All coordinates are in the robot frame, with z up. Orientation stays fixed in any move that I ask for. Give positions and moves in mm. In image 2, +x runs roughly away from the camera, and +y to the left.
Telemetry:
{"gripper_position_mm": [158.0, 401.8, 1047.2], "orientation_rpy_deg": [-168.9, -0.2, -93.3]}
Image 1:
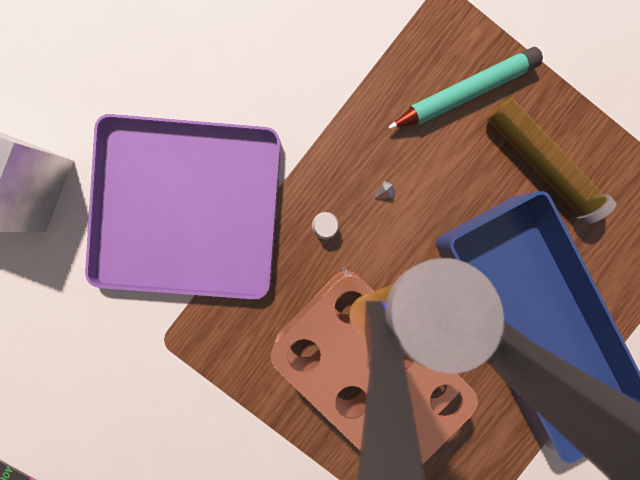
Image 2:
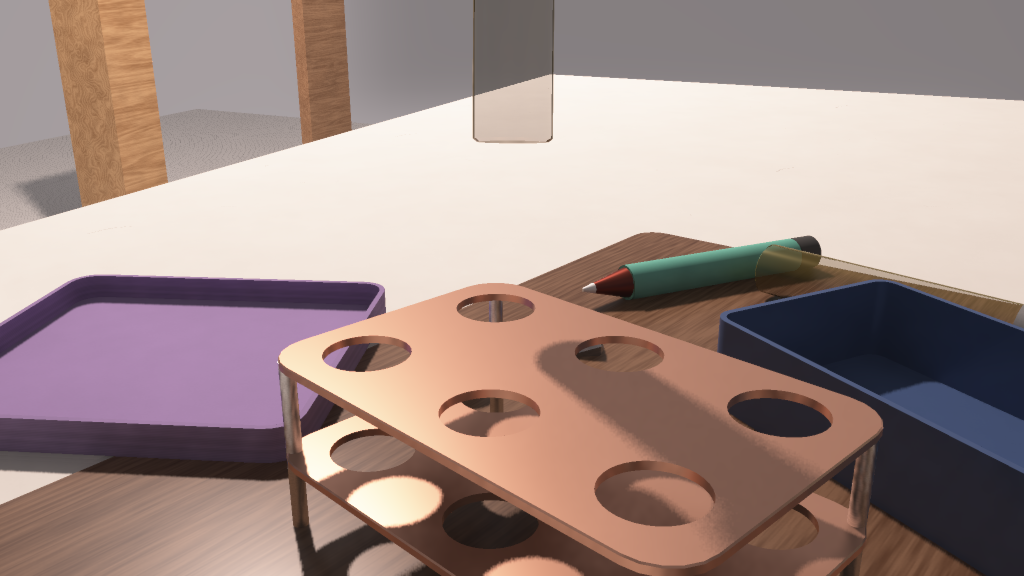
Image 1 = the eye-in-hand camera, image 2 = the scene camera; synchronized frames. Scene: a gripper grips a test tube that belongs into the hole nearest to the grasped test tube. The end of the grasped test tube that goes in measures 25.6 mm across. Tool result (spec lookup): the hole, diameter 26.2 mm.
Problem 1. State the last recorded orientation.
[-168.9, -0.2, -93.3]
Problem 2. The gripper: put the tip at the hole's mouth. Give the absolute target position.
[151.8, 407.7, 993.1]
